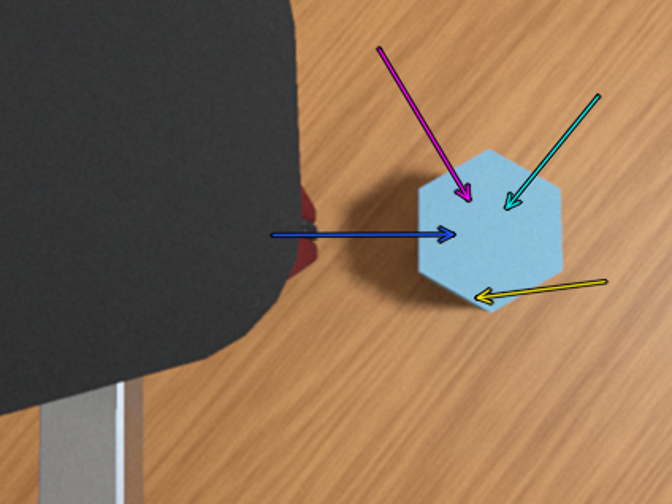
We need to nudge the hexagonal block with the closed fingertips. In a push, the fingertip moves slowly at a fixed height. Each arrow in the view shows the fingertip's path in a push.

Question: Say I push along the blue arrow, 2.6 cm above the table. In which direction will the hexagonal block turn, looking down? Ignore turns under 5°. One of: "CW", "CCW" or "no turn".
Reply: no turn
